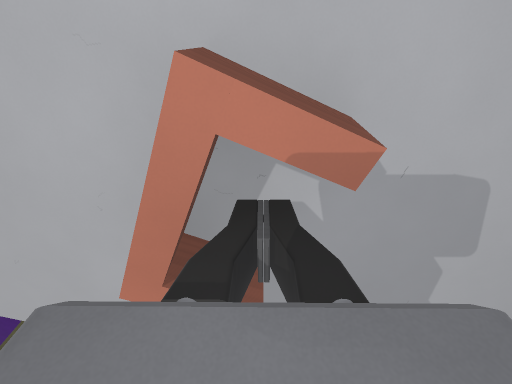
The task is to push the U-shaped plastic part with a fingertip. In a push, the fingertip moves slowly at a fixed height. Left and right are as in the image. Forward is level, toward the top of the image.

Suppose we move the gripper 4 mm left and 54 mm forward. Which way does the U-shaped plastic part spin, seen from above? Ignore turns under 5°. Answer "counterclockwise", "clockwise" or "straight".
counterclockwise
